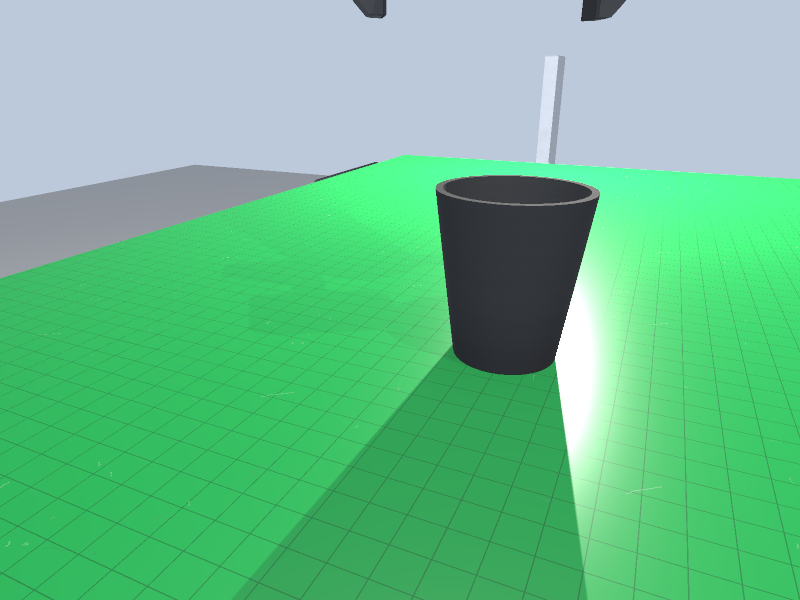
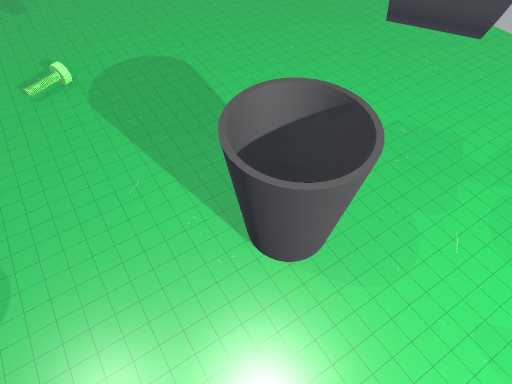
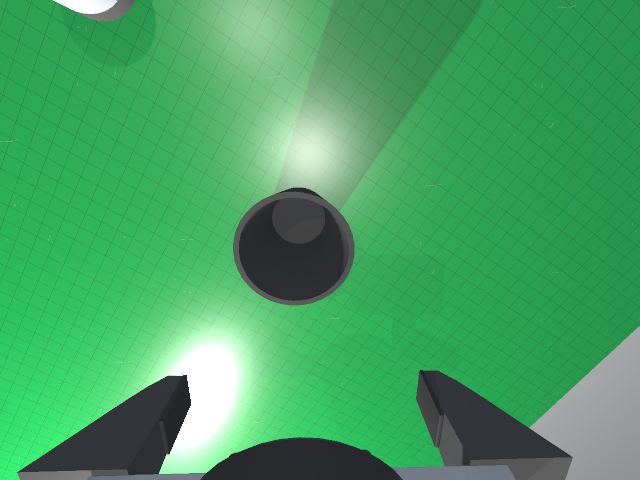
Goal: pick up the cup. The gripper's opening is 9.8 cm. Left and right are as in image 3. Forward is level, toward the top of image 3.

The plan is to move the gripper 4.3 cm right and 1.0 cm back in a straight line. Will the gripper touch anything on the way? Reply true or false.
false
